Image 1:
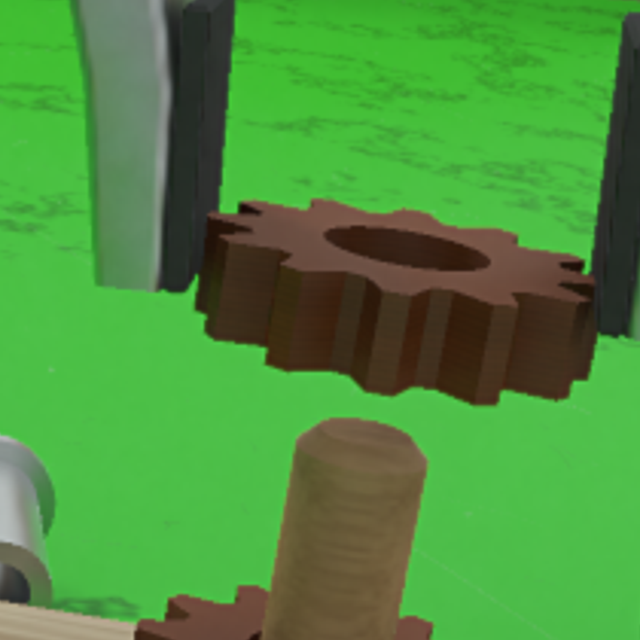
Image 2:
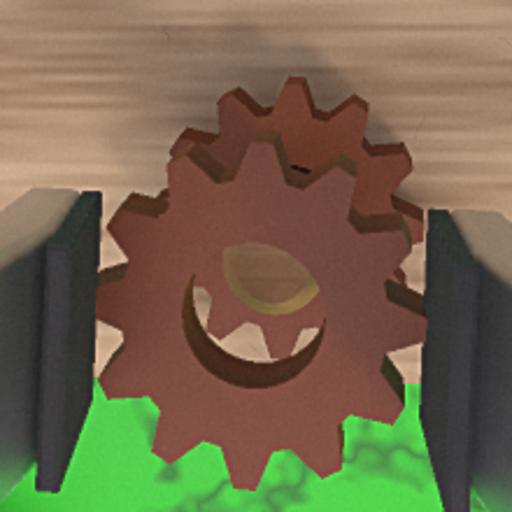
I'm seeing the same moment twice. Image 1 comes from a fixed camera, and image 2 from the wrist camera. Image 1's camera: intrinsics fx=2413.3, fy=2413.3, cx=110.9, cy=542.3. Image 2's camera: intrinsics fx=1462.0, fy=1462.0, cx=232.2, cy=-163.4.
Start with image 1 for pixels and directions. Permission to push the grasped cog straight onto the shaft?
Yes. It's lined up and straight, so guide it straight on.
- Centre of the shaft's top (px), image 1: (365, 432)
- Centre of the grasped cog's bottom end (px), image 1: (389, 343)
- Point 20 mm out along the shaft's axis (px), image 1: (408, 201)
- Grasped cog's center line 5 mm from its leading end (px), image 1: (400, 285)
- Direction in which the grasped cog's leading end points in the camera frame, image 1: [-0.14, 0.93, 0.34]
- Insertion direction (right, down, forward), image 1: [-0.14, 0.93, 0.34]
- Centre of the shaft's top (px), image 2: (272, 266)
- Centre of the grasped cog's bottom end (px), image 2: (260, 292)
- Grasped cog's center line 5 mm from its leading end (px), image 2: (256, 306)
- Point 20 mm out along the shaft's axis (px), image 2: (255, 320)
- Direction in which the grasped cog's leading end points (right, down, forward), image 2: [0.11, 0.04, 0.99]
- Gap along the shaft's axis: 7.8 mm
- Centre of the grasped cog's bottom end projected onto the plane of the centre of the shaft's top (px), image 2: (266, 273)
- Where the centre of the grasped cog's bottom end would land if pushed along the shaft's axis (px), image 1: (373, 430)
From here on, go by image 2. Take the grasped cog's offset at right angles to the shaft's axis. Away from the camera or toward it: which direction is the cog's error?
Away from the camera.
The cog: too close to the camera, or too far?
Too far
